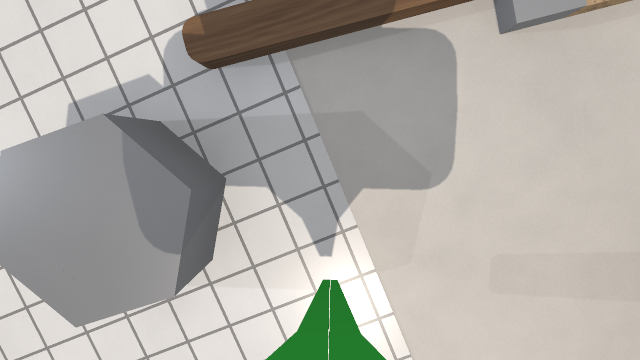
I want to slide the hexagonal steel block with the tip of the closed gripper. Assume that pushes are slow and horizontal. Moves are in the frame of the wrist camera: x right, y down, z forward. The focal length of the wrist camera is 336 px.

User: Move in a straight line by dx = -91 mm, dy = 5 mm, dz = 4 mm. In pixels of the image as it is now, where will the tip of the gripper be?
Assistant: [91, 310]

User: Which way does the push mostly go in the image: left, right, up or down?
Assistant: left

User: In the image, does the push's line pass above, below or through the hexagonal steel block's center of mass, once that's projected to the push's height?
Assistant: Below it

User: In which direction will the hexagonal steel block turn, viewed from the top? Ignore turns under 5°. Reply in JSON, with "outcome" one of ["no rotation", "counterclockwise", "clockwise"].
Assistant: {"outcome": "clockwise"}
